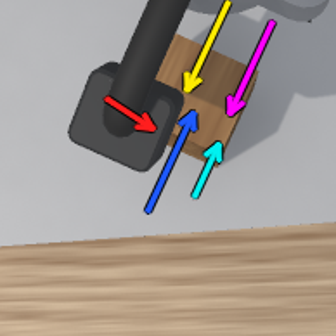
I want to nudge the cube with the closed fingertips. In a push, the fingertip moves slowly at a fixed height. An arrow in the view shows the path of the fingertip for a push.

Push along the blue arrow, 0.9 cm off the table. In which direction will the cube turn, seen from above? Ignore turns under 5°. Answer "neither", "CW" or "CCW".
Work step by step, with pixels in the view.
The push goes from (148, 210) to (193, 113).
In the view, it goes mostly up.
The center of mass is at (196, 102). Projected to the push's height, it's at (195, 106).
The push's line passes through the center of mass.
Pushing up, through the center of mass, slides it with almost no turn.
Answer: neither
